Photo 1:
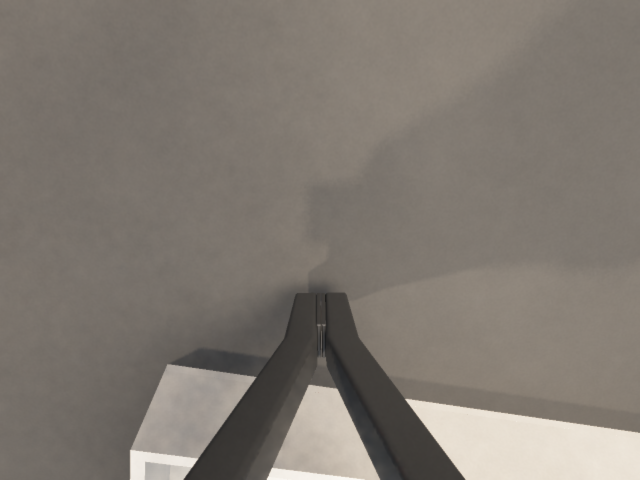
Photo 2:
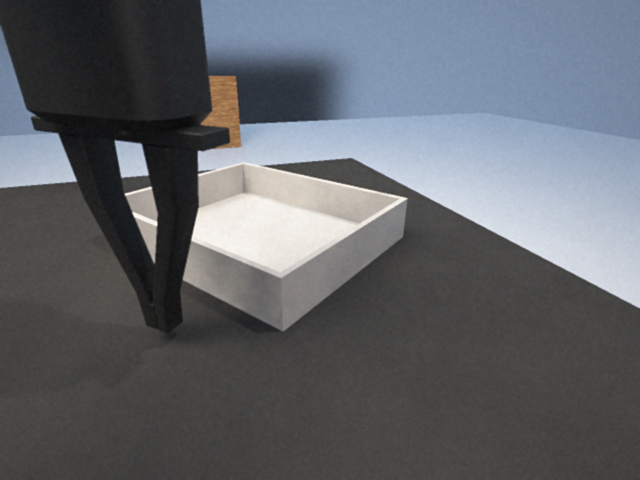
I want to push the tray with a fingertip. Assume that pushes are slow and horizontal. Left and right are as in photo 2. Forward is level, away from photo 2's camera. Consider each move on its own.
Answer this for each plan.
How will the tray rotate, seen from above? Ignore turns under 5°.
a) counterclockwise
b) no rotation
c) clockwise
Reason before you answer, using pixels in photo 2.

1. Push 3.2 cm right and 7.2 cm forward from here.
Center of mass: (257, 227)
Path: (164, 323) to (251, 256)
Looking along the push, its line passes 2.1 cm right of the center of mass.
Pushing on the right turns it counterclockwise.
Answer: a

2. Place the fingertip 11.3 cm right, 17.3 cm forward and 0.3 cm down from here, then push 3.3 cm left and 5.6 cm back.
Center of mass: (257, 227)
Path: (356, 208) to (321, 233)
Looking along the push, its line passes 4.4 cm left of the center of mass.
Pushing on the left turns it clockwise.
Answer: c

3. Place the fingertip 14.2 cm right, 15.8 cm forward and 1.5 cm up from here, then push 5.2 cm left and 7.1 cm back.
Center of mass: (257, 227)
Path: (393, 195) to (336, 228)
Looking along the push, its line passes 6.7 cm left of the center of mass.
Pushing on the left turns it clockwise.
Answer: c
